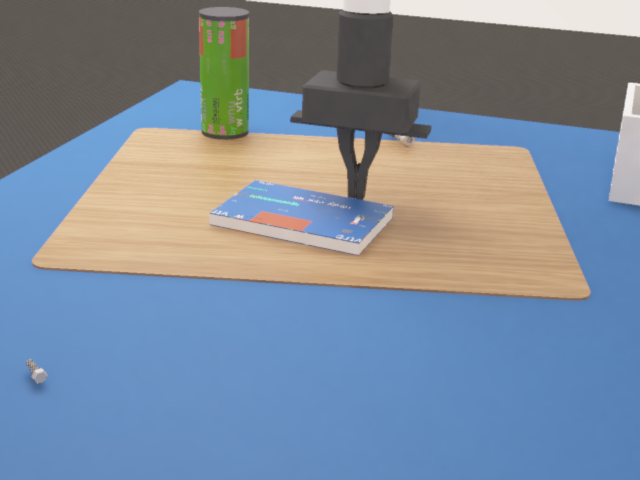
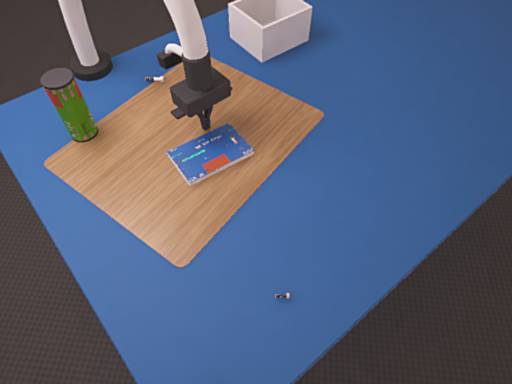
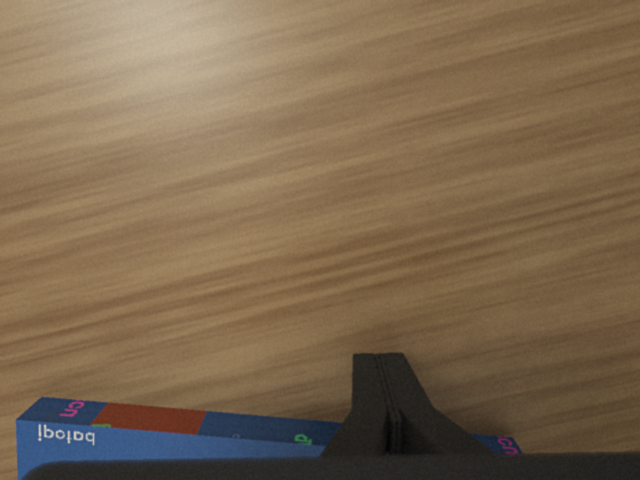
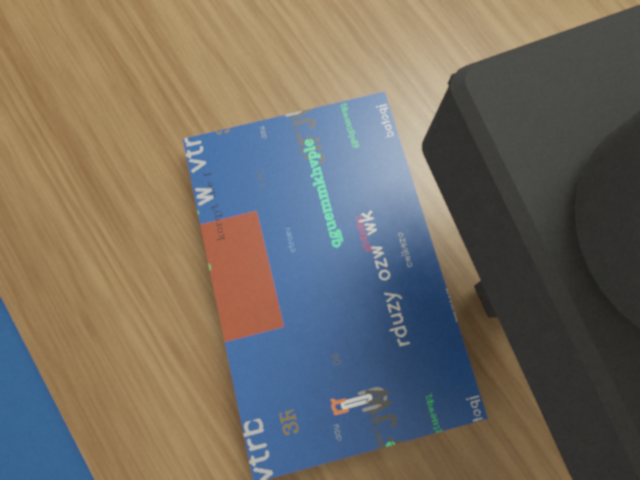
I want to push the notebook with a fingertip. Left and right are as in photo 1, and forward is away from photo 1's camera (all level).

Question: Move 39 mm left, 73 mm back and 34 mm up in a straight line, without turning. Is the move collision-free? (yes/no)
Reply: no
